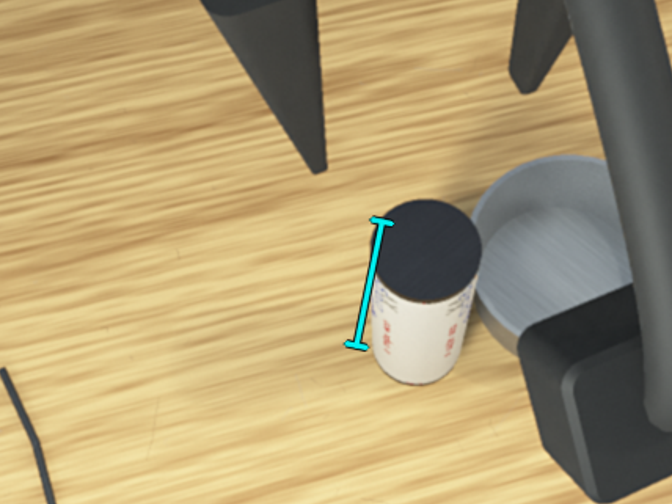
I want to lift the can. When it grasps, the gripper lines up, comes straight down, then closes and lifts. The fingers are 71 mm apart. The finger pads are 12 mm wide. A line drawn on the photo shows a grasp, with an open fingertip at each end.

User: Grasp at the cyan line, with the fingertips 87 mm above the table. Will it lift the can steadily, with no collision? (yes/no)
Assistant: no
